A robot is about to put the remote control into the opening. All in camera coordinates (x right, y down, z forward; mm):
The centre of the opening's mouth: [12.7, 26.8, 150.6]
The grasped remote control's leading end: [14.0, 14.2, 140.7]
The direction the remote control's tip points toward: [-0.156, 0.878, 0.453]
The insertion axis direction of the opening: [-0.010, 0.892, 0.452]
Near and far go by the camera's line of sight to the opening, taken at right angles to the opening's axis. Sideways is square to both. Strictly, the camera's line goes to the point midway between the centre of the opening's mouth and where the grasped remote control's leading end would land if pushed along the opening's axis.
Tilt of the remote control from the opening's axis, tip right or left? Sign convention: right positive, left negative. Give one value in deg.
-8
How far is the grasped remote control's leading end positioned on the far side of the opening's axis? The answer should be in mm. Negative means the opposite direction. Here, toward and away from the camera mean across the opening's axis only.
-3.0
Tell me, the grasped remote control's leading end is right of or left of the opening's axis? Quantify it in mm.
Right, 1.5 mm
